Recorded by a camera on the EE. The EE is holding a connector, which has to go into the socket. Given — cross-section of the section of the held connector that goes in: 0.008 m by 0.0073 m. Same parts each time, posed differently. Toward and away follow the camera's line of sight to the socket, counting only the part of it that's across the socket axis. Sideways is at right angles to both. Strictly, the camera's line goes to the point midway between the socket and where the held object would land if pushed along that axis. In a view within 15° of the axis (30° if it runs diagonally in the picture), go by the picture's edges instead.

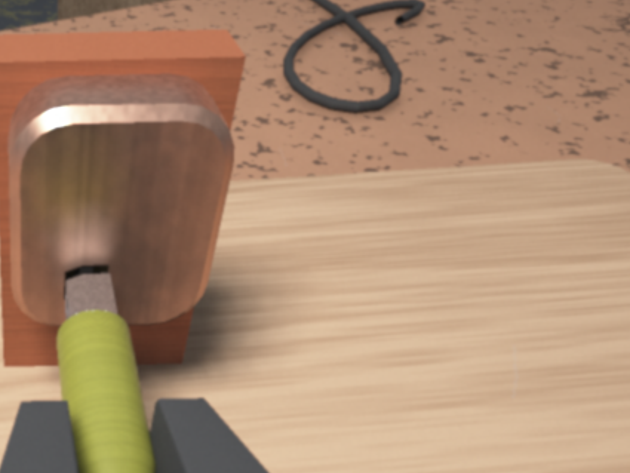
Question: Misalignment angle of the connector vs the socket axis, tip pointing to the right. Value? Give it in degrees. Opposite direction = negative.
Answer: 0
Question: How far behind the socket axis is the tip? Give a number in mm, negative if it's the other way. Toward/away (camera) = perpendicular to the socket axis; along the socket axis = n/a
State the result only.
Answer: 0.0
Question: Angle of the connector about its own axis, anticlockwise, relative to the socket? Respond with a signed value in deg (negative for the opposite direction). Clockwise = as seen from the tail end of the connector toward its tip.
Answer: 0
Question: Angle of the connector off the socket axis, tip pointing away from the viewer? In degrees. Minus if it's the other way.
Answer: 0

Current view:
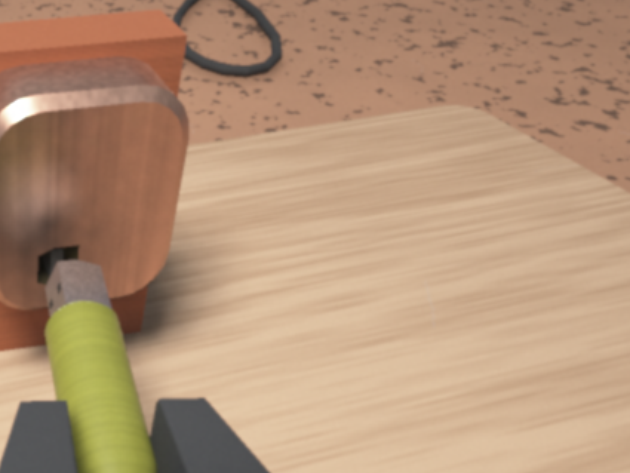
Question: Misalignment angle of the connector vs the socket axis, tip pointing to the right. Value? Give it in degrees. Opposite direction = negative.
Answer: 7
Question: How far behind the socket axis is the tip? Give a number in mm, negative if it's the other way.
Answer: -3.0
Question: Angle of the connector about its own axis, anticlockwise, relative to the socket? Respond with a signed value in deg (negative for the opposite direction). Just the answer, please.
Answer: -20
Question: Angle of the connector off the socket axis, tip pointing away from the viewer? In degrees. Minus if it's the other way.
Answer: -1

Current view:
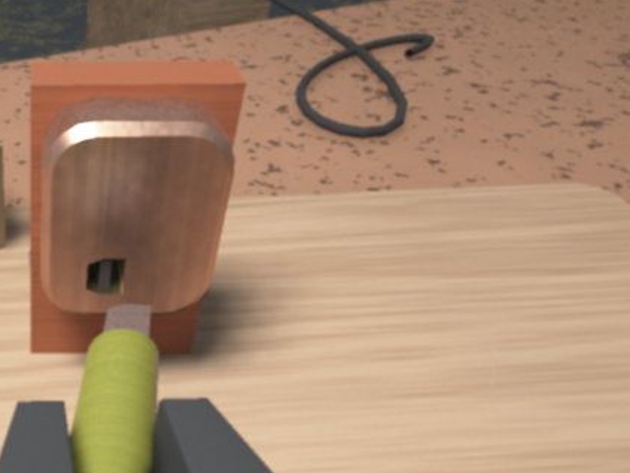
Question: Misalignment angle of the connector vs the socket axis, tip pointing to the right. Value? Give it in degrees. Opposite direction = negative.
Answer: 8
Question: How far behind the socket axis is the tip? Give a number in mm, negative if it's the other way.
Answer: -2.8
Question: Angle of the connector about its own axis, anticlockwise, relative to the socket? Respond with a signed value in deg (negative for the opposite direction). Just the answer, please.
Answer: 0
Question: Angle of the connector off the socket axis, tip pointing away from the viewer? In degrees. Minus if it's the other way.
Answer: 9

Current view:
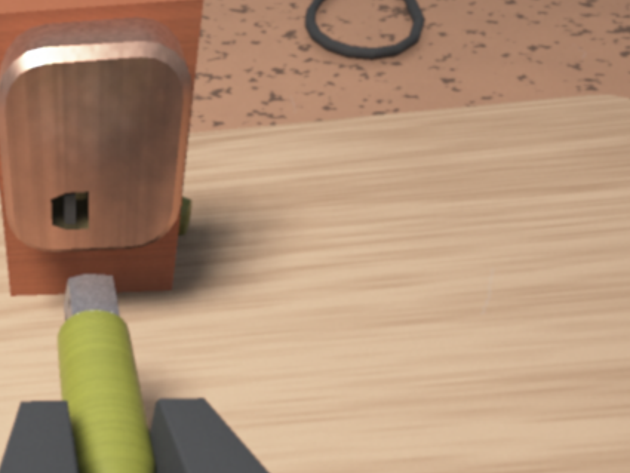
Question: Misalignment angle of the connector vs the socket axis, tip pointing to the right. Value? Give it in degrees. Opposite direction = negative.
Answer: -3
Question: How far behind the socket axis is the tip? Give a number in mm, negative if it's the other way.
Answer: -0.1
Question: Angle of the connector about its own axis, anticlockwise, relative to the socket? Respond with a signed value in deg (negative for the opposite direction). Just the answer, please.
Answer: -10
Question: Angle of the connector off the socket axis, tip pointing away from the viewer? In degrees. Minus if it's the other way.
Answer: 1

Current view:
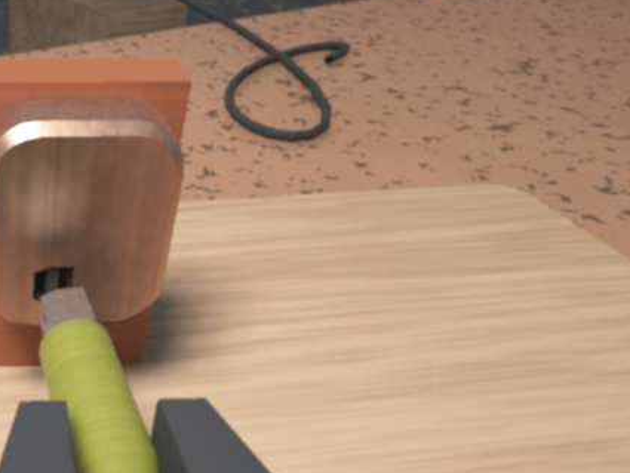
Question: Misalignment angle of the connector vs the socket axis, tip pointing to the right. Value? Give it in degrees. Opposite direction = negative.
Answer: -4
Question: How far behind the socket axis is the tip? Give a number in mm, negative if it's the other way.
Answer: -2.9
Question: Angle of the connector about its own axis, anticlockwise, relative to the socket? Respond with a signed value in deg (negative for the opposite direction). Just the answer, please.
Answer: 2
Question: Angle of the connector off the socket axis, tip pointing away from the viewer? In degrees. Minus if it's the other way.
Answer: 2

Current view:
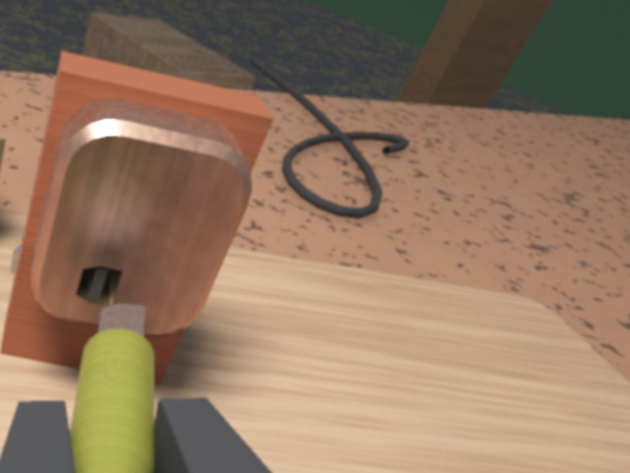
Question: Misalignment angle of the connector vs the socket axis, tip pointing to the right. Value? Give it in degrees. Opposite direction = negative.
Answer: 5
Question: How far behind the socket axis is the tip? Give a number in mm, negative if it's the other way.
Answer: -0.2
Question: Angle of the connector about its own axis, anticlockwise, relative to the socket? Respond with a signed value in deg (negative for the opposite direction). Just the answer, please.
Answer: 11
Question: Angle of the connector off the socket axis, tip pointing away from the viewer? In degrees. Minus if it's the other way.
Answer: 6

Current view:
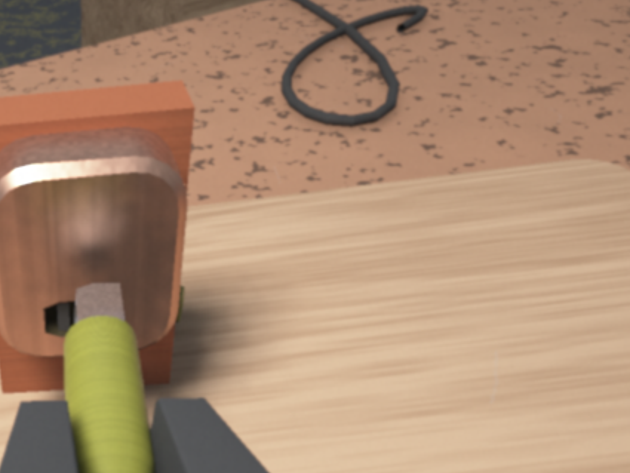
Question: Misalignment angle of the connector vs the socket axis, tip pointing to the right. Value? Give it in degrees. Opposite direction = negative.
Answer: 1
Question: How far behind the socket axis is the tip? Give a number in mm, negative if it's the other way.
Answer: -8.1
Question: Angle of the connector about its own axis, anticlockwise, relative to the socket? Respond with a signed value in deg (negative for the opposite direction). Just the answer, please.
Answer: -4
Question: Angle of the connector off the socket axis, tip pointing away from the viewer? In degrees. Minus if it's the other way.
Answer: 2

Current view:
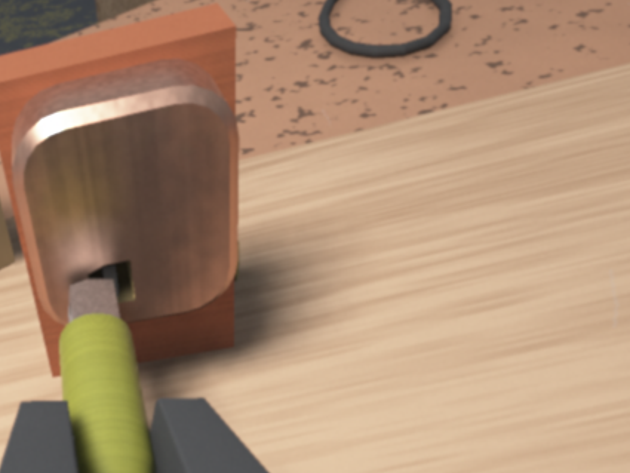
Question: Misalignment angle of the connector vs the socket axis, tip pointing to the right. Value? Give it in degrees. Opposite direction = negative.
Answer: 1
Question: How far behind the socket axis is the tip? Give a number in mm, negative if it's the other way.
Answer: 0.7
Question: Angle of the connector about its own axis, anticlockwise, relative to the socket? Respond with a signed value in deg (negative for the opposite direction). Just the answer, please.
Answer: -11
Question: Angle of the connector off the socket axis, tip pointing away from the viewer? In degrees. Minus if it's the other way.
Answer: 0
